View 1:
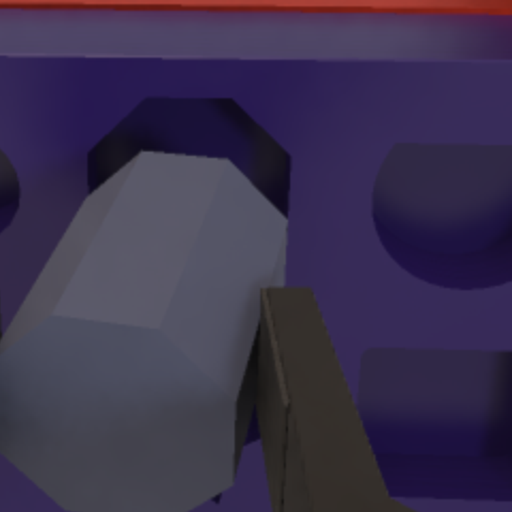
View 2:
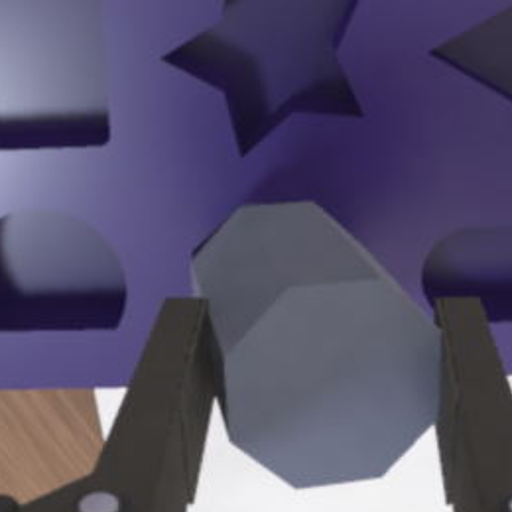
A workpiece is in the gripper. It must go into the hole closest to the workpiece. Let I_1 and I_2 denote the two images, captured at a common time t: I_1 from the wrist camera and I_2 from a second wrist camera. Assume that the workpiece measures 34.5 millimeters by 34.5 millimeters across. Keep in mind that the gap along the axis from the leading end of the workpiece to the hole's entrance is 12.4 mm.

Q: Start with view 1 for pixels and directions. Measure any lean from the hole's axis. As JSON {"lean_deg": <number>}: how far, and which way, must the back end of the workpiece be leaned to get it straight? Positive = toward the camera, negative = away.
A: {"lean_deg": 6}
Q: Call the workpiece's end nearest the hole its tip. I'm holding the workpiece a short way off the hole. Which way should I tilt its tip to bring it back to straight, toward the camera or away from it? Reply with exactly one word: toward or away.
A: away
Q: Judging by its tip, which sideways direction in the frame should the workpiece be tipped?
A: Left
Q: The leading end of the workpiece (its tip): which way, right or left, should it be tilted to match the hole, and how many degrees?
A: Left, 10°
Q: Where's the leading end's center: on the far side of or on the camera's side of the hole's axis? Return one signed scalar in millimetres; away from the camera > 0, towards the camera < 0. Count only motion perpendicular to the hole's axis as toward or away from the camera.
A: 4.2
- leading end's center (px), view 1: (184, 245)
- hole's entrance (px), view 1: (188, 193)
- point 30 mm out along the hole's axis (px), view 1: (182, 272)
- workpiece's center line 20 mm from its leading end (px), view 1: (157, 311)
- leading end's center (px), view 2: (279, 288)
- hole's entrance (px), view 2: (278, 281)
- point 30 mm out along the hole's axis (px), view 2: (280, 348)
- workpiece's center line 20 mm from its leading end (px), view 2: (300, 324)
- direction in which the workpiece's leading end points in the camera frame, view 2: [-0.24, -0.29, 0.93]
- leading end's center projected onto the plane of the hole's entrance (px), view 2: (279, 263)
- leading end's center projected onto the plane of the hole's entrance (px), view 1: (187, 214)
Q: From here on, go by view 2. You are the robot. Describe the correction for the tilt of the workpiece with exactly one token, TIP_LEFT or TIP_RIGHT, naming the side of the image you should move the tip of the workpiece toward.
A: TIP_RIGHT
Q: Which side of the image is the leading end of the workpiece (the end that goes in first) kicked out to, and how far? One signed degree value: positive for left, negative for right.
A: 10°
